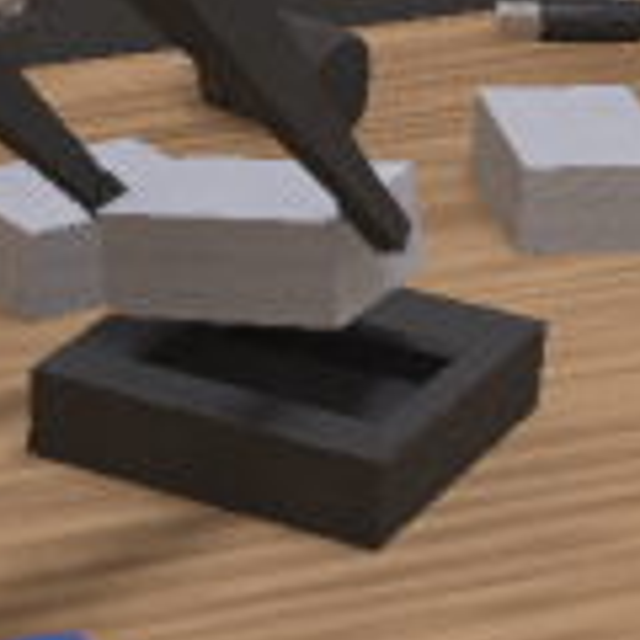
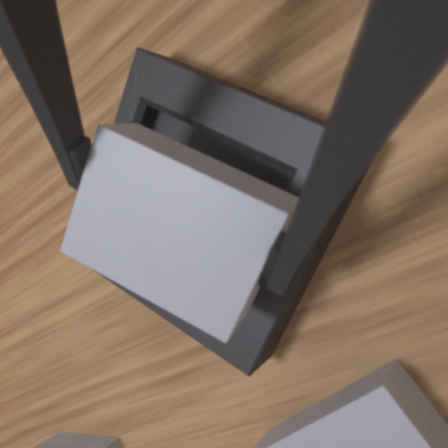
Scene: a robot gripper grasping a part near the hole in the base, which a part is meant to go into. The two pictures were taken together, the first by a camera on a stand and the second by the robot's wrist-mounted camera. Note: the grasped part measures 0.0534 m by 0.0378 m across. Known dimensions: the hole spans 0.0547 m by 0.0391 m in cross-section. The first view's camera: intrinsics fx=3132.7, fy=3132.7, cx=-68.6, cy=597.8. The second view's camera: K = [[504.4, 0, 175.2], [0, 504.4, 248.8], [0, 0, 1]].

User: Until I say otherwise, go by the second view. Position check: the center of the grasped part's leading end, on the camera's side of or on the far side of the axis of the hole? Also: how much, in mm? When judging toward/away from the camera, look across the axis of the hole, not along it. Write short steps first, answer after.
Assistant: The second view: leading end at (192, 218), hole at (188, 194)
The first view: leading end at (265, 291), hole at (295, 352)
Let g be the gap along the axis, d the offset away from the second view's camera, and s the offset downward in the second view
s ≈ 7.6 mm
In the second view it looks -0.2 mm out along the axis: 0.5 g + 0.86 d - 0.04 s = -0.2
In the first view it looks 12.3 mm out along the axis: 0.91 g + 0.06 d + 0.41 s = 12.3
Solving: g = 10.5 mm, d = -6.0 mm
So: 6.0 mm to the camera's side

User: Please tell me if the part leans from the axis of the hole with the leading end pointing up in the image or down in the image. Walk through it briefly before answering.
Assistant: Leading end at (192, 218)
20 mm back along its center line: (165, 232)
If it were straight, that would be at (154, 225)
The difference has a component of 8.3 px down in the image
At about 3.8 px/mm, that's 8.3 / 3.8 = 2.2 mm
Its back end leans asin(2.2 / 20) = 6° that way, so its leading end points up in the image
So: up

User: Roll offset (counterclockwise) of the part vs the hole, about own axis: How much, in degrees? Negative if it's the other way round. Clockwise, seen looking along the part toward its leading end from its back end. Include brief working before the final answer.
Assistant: Across its leading end, its midline runs from (117, 181) to (273, 259)
Matched to the hole, that would run from (116, 182) to (274, 257)
So it's rolled about 1° clockwise
So: -1

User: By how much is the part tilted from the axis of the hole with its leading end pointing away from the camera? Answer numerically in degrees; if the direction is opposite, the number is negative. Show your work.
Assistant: Leading end at (192, 218)
20 mm back along its center line: (165, 232)
If it were straight, that would be at (154, 225)
The difference has a component of 9.5 px towards the camera
At about 3.15 px/mm, that's 9.5 / 3.15 = 3.0 mm
Its back end leans asin(3.0 / 20) = 9° that way, so its leading end points away from the camera
So: +9
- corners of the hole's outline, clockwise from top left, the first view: (133, 355), (223, 291), (457, 349), (374, 418)
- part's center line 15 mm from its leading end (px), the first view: (258, 222)
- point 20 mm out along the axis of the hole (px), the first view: (301, 263)
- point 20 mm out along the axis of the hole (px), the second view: (153, 197)
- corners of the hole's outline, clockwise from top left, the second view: (143, 104), (289, 172), (236, 288), (108, 211)
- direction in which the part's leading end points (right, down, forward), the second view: [0.37, -0.24, 0.90]
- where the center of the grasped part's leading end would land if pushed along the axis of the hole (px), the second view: (208, 215)
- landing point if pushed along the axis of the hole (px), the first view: (263, 337)

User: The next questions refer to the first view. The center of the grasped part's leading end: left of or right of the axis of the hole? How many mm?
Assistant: 6.9 mm left

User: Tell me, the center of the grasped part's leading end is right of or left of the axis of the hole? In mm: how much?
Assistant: 6.9 mm left
